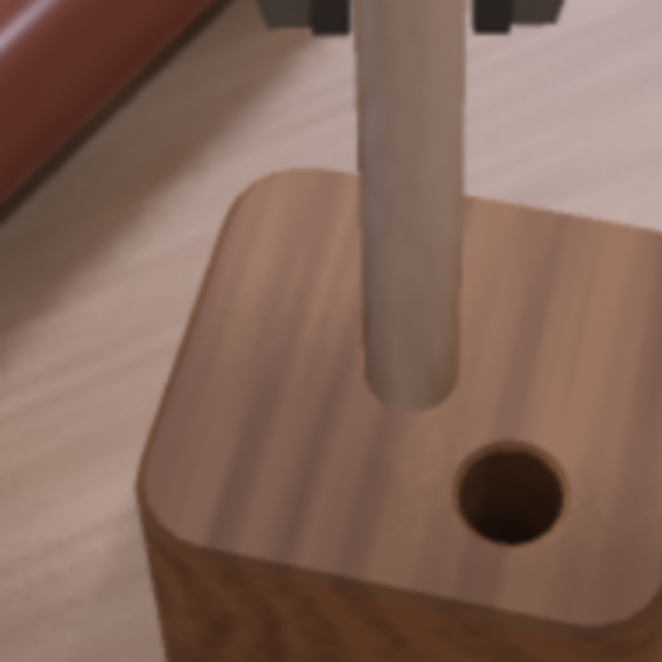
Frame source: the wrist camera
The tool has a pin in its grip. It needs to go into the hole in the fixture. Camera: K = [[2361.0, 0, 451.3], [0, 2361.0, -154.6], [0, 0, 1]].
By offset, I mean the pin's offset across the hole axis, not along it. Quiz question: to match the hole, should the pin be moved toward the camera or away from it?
Toward it

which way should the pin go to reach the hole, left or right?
right

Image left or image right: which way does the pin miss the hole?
Image left

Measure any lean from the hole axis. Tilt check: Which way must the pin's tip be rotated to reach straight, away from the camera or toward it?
The tip must be rotated 2° away from the camera.
